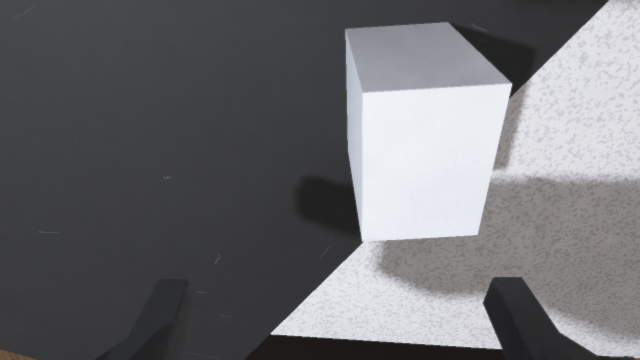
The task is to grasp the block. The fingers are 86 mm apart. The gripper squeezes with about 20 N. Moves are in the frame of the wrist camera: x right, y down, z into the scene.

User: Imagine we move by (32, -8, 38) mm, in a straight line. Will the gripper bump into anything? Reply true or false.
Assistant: false

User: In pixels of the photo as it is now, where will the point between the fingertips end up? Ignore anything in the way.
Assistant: (420, 245)

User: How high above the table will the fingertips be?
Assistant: 43 mm

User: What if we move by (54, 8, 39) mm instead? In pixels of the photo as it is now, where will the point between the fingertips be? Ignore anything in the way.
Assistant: (476, 285)

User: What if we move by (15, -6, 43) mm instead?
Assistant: (374, 247)
